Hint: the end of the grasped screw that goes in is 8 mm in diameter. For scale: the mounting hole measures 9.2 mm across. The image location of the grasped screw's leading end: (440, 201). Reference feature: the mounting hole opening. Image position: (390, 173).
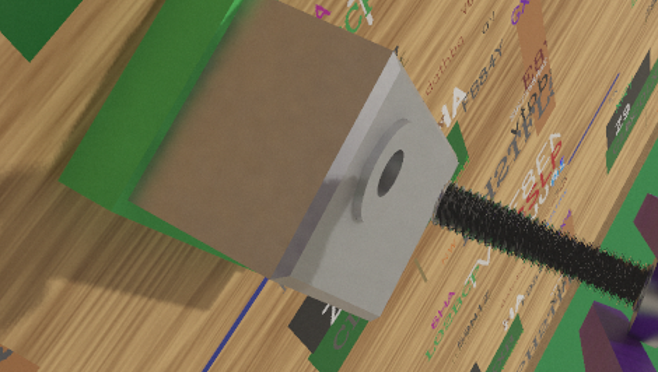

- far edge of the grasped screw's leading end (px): (443, 203)
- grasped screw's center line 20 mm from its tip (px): (556, 251)
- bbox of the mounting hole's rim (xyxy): [377, 149, 403, 196]
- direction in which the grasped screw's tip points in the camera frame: [-0.90, -0.35, 0.27]
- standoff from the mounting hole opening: 12.7 mm
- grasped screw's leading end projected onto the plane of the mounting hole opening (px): (373, 168)
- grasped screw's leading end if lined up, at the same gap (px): (454, 204)

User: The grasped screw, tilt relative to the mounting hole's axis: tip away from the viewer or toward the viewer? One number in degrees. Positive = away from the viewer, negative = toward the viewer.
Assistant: -4

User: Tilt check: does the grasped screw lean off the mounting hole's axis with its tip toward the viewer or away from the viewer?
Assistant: toward

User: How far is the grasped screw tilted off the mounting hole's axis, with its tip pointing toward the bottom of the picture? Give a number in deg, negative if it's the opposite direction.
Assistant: 3

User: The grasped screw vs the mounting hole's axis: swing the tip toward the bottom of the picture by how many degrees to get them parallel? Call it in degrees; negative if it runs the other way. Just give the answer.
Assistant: -3

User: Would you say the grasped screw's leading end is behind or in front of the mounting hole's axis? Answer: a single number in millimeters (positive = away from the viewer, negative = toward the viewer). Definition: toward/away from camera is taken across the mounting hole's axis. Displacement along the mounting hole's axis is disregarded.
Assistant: -9.8

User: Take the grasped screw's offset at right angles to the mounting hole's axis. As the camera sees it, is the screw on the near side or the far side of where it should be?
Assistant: the near side
